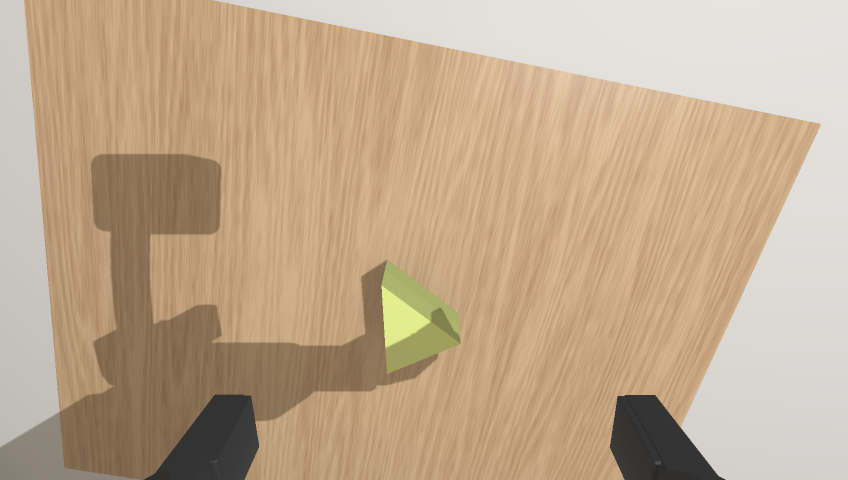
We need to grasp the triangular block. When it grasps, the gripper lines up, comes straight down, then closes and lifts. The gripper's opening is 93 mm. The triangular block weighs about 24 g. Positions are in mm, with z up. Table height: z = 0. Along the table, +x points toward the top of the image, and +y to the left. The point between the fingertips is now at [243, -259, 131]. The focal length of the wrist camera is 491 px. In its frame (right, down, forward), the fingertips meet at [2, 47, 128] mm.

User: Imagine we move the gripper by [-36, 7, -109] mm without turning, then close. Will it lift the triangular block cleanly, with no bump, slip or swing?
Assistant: Yes.

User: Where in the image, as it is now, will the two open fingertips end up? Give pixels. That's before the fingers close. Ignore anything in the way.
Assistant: [323, 326] and [512, 326]
